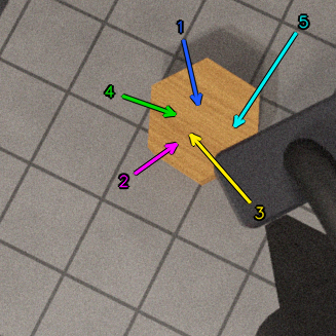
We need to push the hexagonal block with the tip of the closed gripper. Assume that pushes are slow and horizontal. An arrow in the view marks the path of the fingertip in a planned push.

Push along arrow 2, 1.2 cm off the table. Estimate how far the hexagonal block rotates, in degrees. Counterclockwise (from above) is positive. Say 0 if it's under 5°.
0
